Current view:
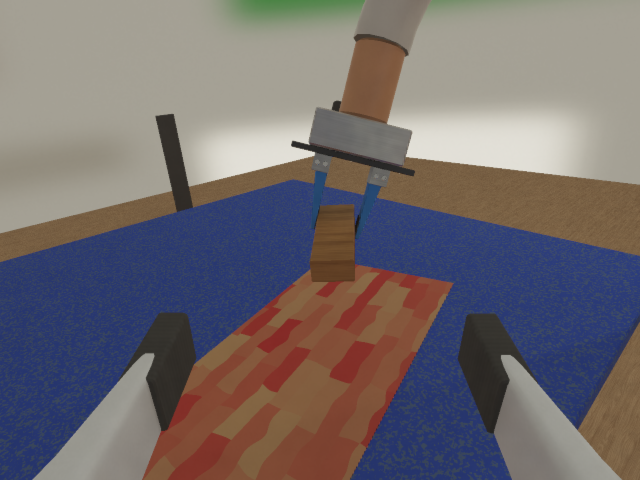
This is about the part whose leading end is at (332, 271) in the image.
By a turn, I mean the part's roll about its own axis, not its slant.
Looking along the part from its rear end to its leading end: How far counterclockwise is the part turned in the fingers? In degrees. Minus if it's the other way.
-17
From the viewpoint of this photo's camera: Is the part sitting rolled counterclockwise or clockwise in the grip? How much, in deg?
counterclockwise, 17°
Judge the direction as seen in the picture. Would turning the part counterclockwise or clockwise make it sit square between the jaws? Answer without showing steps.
clockwise
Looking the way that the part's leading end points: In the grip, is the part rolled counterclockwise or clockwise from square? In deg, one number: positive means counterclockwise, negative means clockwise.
-17
